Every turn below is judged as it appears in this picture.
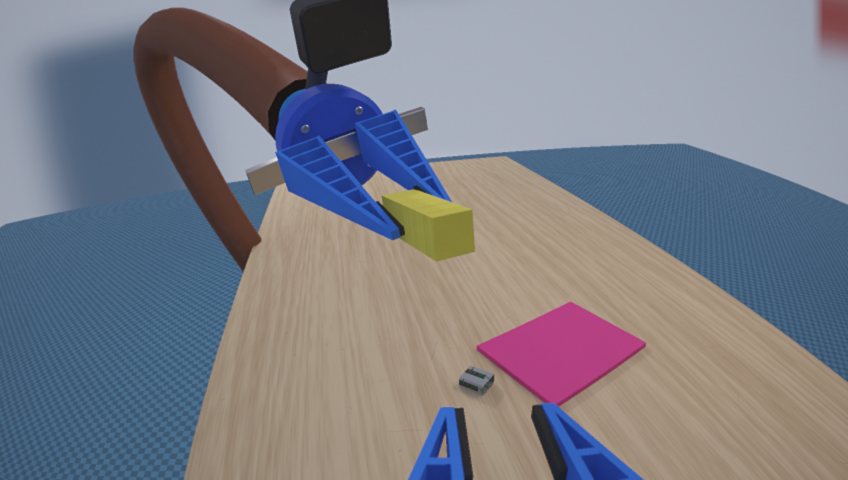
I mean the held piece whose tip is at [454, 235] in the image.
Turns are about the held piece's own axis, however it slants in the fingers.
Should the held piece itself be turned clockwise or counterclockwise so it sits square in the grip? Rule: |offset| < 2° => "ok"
Counterclockwise
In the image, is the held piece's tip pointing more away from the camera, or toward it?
Toward
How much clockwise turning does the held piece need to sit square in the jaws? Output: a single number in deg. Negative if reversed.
-11.0
